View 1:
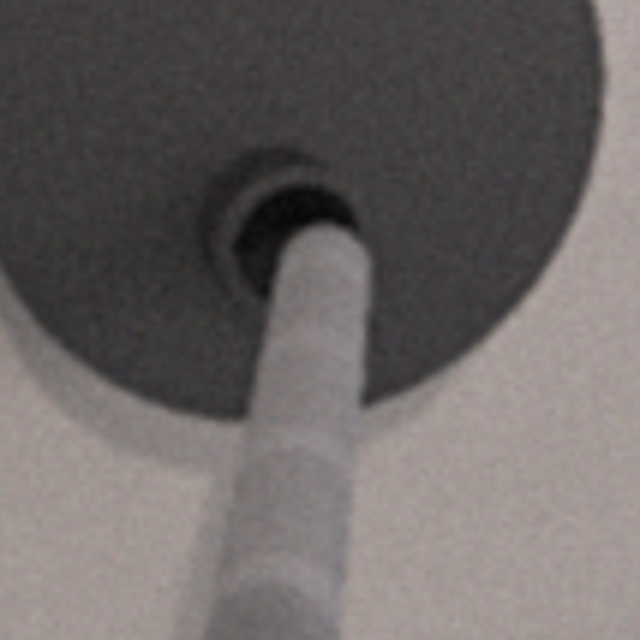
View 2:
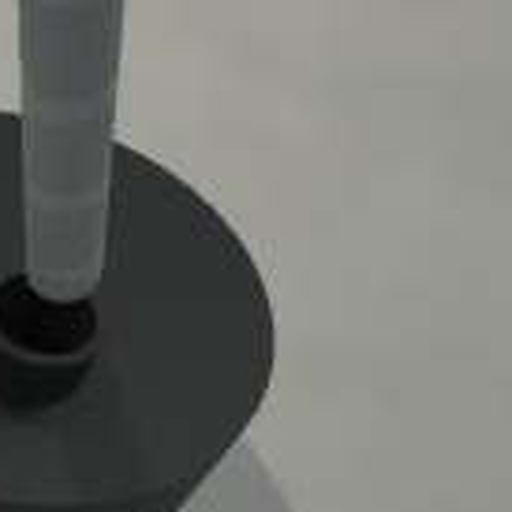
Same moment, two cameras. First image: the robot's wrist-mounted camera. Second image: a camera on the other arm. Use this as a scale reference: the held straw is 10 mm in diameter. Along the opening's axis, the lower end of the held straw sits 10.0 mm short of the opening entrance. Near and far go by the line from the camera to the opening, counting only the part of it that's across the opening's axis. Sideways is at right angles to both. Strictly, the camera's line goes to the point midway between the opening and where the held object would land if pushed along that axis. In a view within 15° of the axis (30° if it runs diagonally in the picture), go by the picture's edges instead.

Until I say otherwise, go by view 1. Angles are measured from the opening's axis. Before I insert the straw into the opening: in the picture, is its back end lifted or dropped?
Dropped

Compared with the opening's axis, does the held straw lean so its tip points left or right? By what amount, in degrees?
Right, 21°
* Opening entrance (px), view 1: (298, 245)
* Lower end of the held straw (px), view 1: (325, 268)
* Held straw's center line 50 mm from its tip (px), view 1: (292, 501)
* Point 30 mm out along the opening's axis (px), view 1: (384, 327)
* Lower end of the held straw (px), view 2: (63, 269)
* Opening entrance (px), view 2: (43, 313)
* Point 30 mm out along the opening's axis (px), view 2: (111, 171)
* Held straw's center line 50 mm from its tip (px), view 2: (69, 61)
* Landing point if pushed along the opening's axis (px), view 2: (43, 312)
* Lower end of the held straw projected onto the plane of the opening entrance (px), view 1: (299, 244)
